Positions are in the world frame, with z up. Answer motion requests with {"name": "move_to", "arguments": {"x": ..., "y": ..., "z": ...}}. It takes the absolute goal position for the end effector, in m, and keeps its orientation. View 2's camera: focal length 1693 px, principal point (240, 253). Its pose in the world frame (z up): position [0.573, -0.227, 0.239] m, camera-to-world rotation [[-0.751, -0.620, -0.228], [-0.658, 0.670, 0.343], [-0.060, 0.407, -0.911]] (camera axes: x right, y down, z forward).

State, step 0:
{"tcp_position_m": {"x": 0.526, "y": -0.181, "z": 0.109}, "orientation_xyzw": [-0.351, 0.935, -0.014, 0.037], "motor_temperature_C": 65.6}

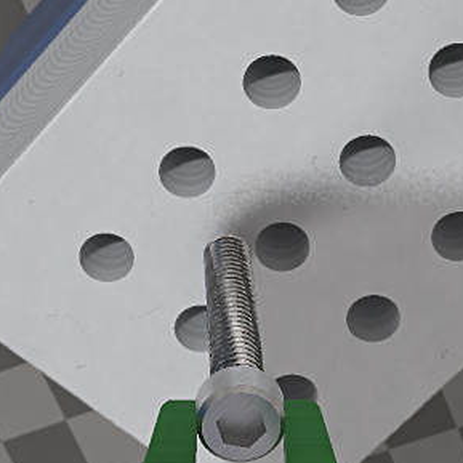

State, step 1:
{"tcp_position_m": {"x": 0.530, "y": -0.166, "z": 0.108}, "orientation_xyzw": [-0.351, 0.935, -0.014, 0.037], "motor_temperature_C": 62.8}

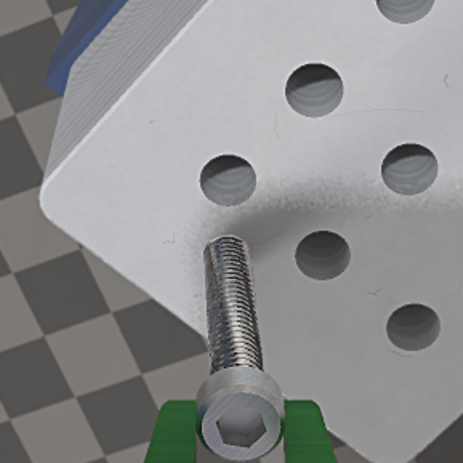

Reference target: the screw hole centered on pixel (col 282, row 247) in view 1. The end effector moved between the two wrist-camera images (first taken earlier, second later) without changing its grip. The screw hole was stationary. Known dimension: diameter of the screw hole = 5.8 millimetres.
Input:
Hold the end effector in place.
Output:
{"name": "move_to", "arguments": {"x": 0.530, "y": -0.166, "z": 0.108}}
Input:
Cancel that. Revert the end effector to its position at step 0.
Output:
{"name": "move_to", "arguments": {"x": 0.526, "y": -0.181, "z": 0.109}}
